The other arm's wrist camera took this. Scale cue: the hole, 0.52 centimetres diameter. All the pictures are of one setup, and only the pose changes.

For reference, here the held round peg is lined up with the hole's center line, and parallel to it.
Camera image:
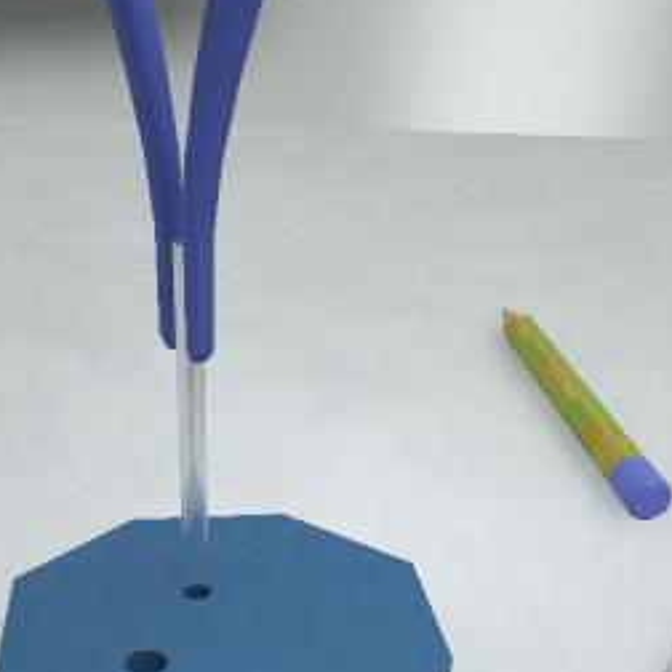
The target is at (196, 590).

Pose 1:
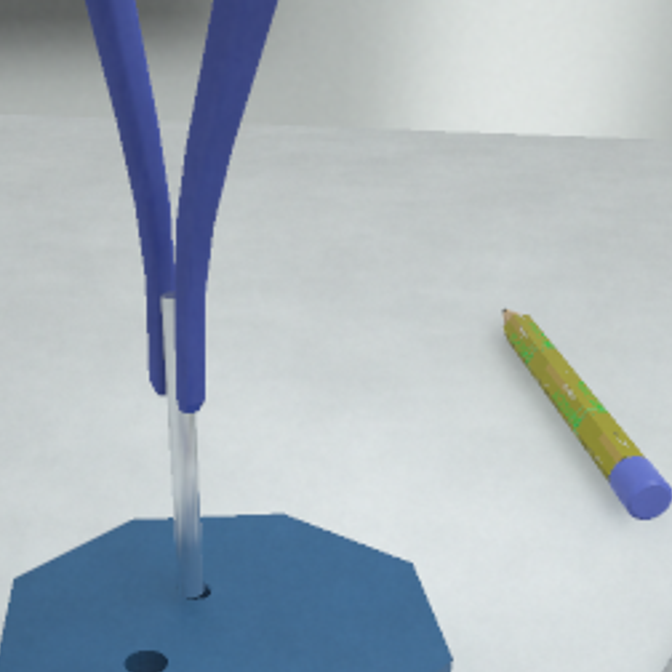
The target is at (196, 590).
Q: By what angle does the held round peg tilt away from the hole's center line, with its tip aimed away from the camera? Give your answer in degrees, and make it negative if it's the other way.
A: -2

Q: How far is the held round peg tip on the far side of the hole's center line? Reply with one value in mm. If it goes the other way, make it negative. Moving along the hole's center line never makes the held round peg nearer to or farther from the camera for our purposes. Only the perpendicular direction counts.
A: -3

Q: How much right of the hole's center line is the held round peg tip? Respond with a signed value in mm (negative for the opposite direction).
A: -1

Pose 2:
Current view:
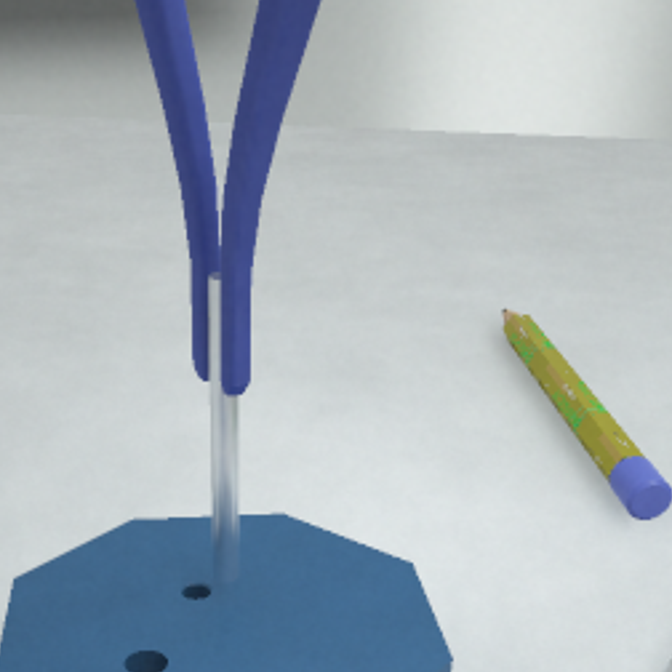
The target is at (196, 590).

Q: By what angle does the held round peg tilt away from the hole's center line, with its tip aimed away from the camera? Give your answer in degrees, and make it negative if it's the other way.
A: 0

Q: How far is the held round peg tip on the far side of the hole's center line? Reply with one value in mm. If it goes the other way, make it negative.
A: -3

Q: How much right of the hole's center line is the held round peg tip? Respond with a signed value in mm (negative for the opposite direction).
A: 5

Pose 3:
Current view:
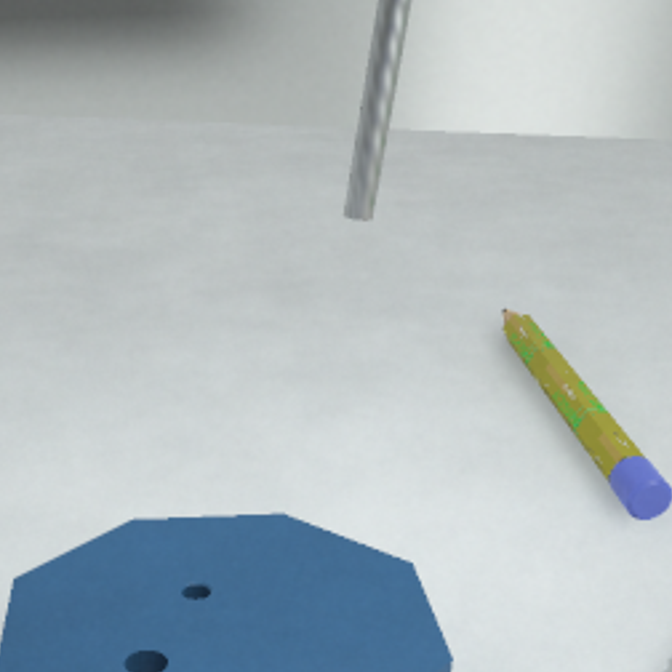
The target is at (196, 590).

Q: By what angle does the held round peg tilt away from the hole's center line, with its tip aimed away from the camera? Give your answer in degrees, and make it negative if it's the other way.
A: 0

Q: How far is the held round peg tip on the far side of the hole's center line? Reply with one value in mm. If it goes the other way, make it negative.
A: 7

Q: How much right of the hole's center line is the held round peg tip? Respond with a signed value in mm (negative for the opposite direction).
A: 26

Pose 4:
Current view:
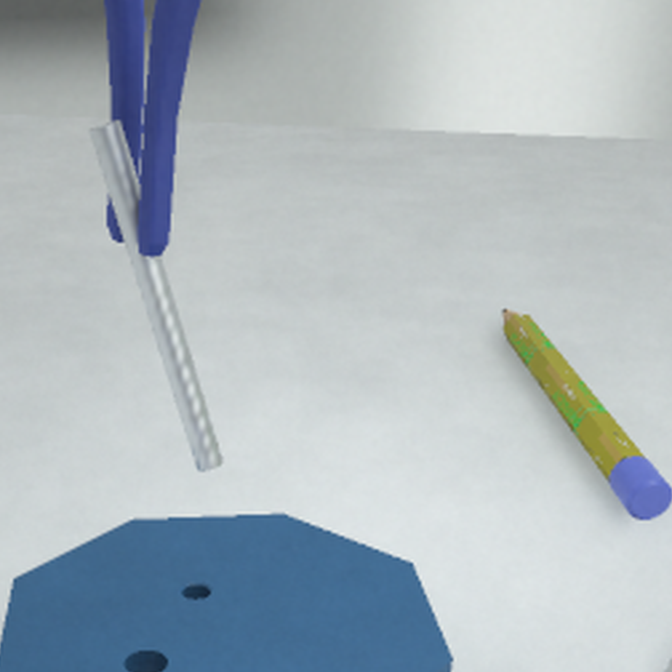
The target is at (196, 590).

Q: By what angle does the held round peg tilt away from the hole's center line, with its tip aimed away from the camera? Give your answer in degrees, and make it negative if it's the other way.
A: -3

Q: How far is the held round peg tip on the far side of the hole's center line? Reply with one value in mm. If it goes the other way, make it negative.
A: -5

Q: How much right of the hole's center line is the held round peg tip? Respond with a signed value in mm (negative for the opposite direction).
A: 3

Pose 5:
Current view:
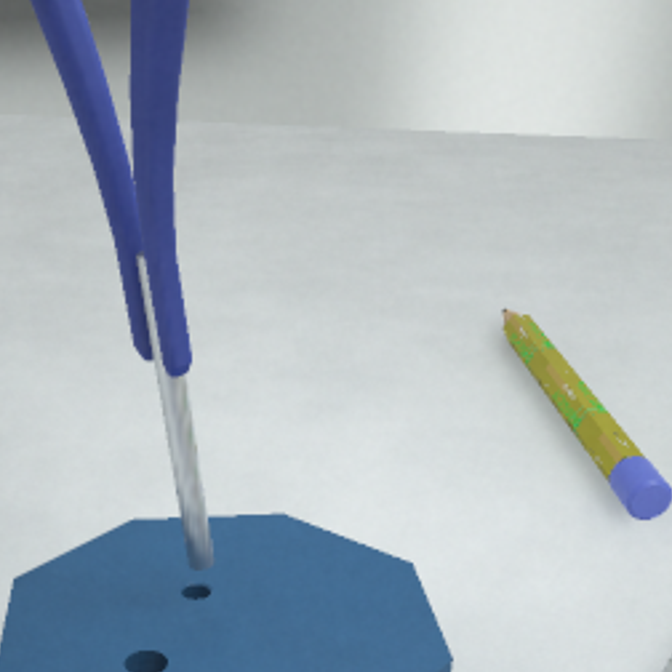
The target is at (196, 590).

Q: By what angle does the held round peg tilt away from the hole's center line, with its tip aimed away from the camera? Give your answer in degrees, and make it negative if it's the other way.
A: -1

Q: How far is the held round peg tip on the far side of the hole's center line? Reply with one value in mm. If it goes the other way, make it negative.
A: -6

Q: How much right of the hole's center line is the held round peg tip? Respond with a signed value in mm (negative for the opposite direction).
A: 1

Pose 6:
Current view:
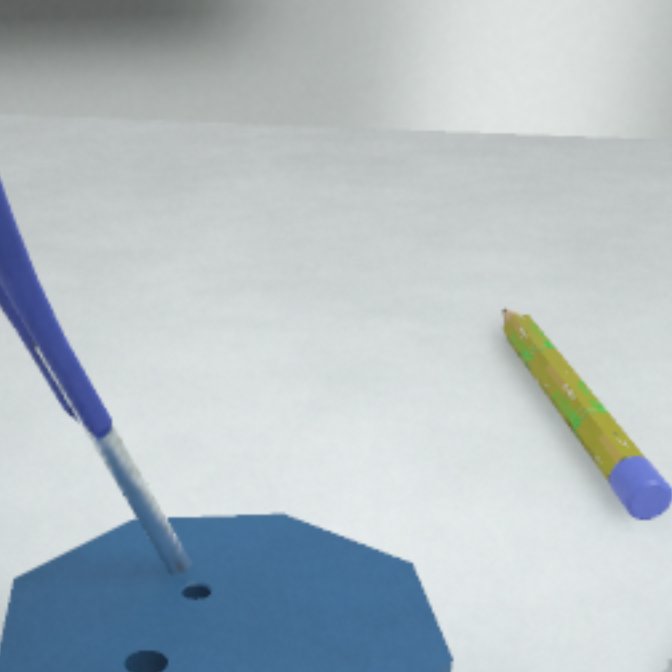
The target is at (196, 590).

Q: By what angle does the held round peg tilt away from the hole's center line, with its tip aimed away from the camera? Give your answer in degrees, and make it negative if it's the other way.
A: 13

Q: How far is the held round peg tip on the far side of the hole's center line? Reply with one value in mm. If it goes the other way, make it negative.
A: 6

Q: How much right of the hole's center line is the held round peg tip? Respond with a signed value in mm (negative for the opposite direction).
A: -3

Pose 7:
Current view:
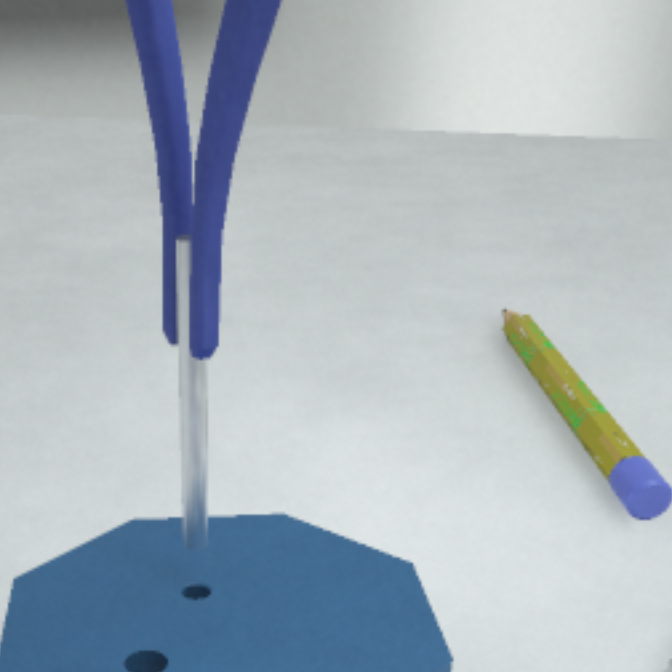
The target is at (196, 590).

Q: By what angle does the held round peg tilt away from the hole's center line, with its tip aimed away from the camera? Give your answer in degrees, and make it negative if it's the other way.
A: 0

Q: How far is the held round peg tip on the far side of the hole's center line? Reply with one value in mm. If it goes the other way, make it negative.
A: 0

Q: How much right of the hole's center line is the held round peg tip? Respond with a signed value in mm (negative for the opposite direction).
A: 0
